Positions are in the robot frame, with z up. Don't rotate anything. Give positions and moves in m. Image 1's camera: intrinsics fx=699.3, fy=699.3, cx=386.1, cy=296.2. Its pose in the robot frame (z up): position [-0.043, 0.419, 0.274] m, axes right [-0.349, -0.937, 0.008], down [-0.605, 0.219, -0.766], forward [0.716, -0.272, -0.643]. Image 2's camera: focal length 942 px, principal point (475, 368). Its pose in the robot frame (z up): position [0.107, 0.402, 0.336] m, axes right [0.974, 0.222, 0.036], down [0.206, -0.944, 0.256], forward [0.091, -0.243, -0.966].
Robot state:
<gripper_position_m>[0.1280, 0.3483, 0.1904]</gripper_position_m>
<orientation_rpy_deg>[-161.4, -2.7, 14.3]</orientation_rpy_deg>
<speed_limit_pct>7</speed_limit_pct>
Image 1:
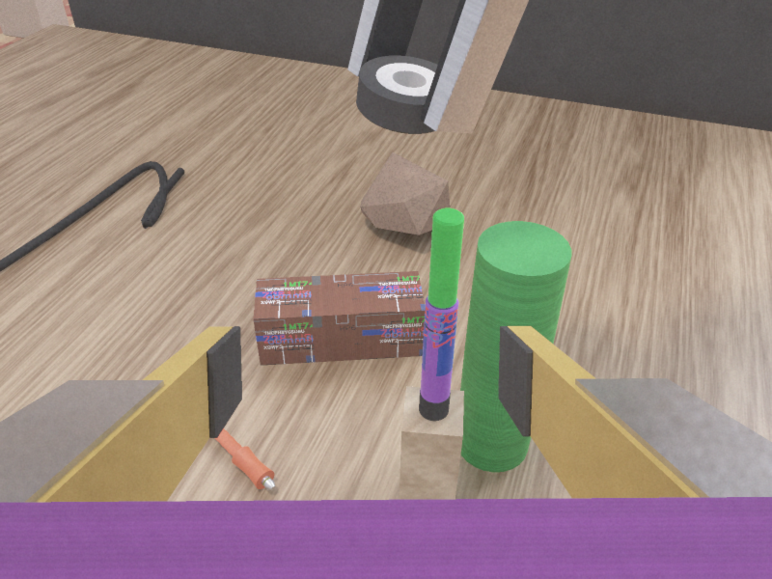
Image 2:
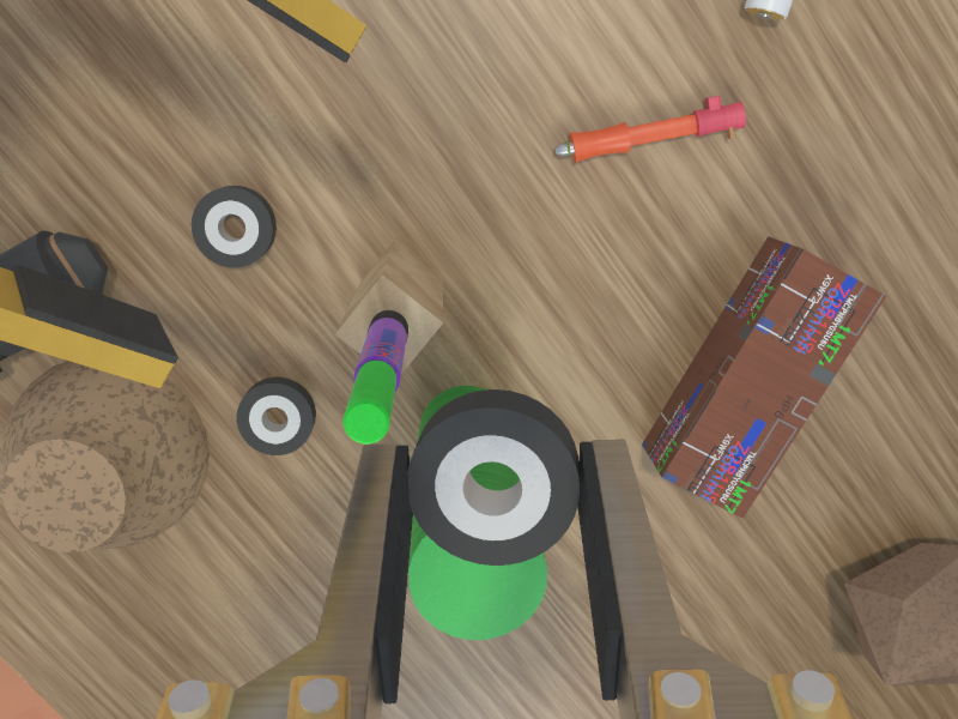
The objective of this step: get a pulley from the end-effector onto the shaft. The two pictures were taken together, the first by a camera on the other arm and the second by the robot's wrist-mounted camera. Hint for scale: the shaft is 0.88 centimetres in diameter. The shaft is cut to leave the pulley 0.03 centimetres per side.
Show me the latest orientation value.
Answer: [-161.4, -2.7, 14.3]

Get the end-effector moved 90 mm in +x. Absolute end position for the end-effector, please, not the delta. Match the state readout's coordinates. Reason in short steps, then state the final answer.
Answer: Now at [0.1280, 0.3483, 0.1904]
Move by [0.0900, 0.0000, 0.0000]
x: 0.1280 + 0.0900 = 0.2180
y: 0.3483 + 0.0000 = 0.3483
z: 0.1904 + 0.0000 = 0.1904
Final answer: [0.2180, 0.3483, 0.1904]
